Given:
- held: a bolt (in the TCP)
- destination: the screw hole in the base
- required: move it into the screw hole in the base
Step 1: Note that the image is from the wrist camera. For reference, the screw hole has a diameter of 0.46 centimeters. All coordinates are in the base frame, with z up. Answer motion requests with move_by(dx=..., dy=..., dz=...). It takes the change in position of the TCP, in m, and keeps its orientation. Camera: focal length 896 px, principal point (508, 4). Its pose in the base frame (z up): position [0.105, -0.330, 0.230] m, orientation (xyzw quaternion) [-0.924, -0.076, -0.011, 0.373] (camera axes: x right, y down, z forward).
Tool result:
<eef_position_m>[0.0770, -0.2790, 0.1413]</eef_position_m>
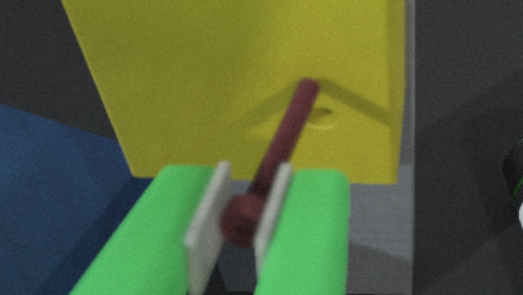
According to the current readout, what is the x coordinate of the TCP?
0.0770
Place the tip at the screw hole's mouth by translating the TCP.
move_by(dx=0.0003, dy=0.0015, dz=-0.0089)
